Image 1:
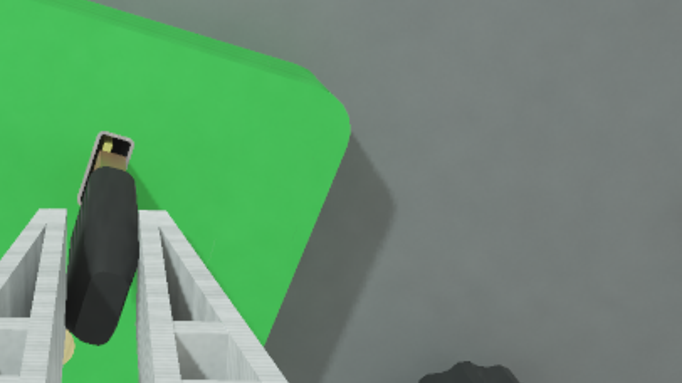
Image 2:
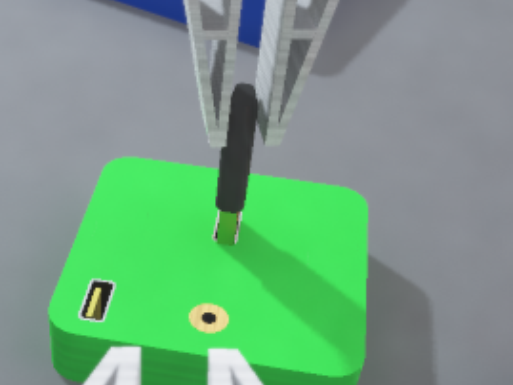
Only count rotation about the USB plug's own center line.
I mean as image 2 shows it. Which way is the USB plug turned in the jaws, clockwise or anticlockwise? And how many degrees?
15° clockwise

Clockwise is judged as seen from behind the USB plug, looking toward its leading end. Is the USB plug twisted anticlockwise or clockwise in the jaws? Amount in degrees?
15° clockwise

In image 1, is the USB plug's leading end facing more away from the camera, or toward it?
away

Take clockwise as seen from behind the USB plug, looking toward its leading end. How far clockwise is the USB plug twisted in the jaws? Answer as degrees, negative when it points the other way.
15
